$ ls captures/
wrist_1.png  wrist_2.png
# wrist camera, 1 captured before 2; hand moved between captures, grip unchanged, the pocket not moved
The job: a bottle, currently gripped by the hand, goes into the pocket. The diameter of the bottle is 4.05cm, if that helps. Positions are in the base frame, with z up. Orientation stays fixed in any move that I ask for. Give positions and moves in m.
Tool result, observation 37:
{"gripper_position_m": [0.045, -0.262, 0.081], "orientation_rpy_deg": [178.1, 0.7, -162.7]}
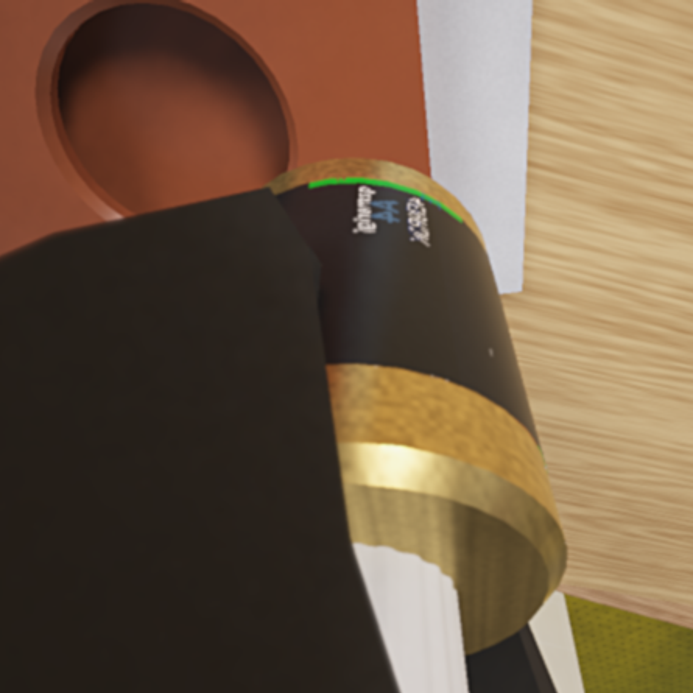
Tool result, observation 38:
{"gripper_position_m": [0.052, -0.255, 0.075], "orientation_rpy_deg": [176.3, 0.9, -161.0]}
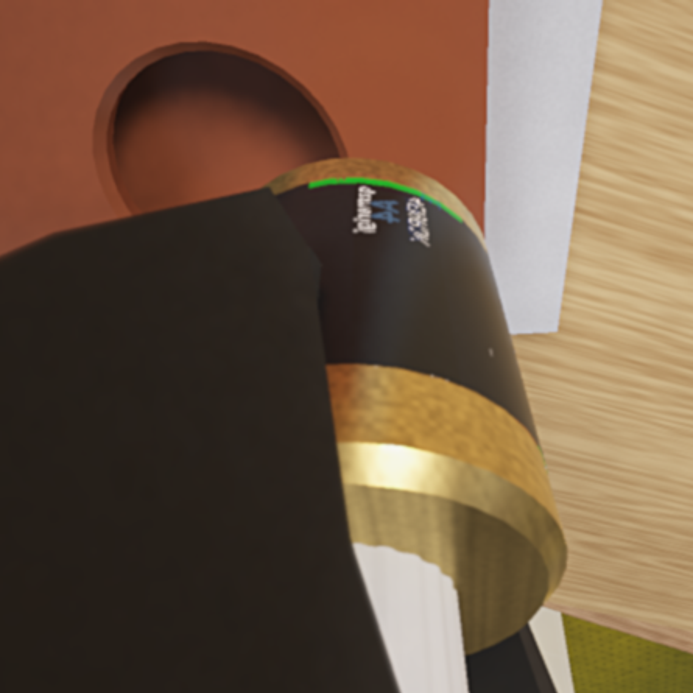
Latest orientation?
[176.3, 0.9, -161.0]
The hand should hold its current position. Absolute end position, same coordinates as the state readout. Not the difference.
[0.052, -0.255, 0.075]
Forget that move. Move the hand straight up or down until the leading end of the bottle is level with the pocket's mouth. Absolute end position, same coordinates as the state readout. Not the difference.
[0.052, -0.255, 0.055]
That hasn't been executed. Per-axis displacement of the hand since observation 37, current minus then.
[0.007, 0.007, -0.006]
